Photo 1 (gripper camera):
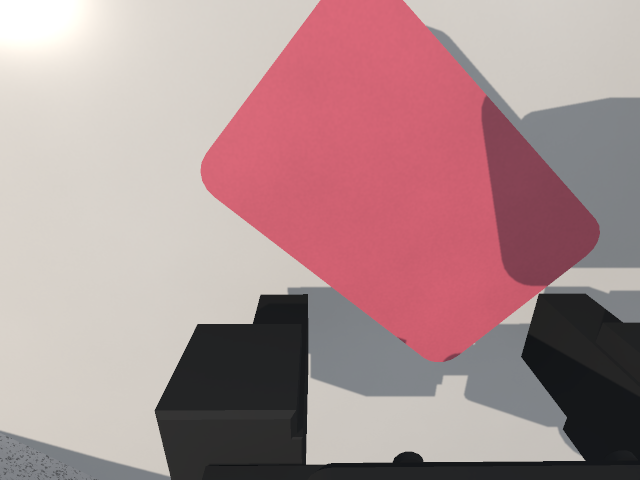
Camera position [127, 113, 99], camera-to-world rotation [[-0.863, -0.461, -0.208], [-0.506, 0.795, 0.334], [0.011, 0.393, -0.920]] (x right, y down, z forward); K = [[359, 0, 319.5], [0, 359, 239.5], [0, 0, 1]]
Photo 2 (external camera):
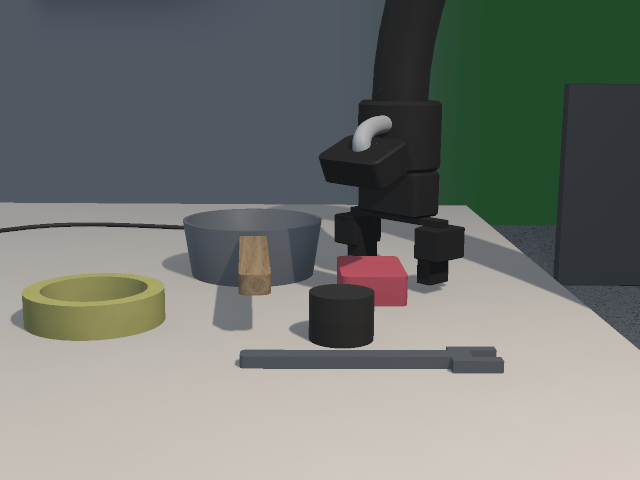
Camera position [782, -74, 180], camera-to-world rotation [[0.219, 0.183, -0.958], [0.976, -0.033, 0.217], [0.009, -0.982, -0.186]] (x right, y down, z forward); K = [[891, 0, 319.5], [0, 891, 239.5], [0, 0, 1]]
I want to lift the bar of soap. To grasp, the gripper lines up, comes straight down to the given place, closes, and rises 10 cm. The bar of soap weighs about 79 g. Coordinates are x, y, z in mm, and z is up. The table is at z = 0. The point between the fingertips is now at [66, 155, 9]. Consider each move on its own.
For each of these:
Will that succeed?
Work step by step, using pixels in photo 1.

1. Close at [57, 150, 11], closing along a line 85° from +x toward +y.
Open fingertips: [380, 399] and [539, 246]
Their height above the table: 11 mm
Way in: a finger hits the bar of soap at [569, 266].
Answer: No

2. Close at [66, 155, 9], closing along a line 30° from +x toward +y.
Open fingertips: [308, 326] and [529, 326]
Their height above the table: 9 mm
Way in: clear.
The fingers overlap it by 15 mm from their tips.
They meet a corner or a slope.
That's too steep for friction to hold.
Answer: No
